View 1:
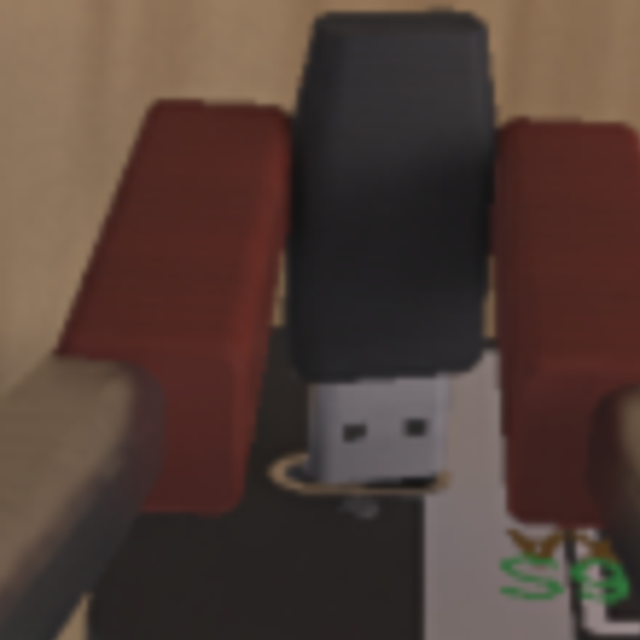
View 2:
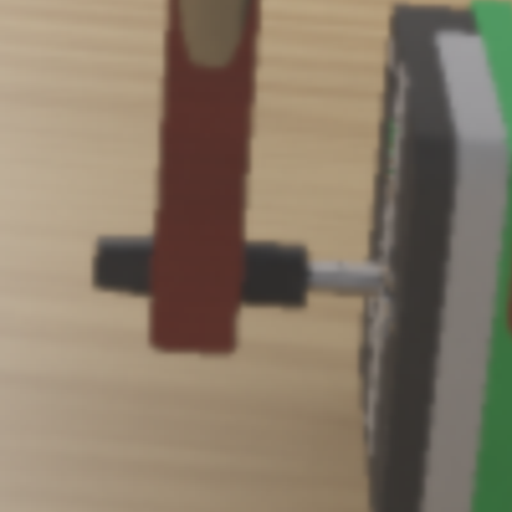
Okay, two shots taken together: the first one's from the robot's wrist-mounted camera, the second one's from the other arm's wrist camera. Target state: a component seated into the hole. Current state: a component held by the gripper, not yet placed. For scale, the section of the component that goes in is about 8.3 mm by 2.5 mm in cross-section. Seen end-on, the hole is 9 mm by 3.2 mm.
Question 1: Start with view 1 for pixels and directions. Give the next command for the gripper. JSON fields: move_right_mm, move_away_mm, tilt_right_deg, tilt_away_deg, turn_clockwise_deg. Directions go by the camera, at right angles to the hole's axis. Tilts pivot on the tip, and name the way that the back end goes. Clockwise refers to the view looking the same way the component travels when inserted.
{"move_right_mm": -0.9, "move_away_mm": 1.4, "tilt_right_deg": 0, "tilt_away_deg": 0, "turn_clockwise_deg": 16}
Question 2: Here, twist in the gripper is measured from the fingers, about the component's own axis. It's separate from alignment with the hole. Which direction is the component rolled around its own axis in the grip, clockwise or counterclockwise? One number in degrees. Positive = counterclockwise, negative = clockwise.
+16
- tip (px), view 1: (376, 472)
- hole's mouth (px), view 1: (361, 475)
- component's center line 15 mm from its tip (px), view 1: (389, 231)
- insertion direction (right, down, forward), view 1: [-0.07, 0.95, 0.29]
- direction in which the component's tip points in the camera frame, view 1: [-0.07, 0.95, 0.29]
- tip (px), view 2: (379, 281)
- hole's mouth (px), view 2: (388, 299)
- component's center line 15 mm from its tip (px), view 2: (222, 270)
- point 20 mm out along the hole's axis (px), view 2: (179, 284)
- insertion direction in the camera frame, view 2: [1.00, 0.07, -0.05]
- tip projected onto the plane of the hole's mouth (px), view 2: (389, 282)
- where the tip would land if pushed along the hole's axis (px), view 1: (375, 487)
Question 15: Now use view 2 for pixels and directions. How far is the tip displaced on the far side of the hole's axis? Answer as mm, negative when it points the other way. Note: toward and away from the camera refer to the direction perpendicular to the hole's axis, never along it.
+0.2
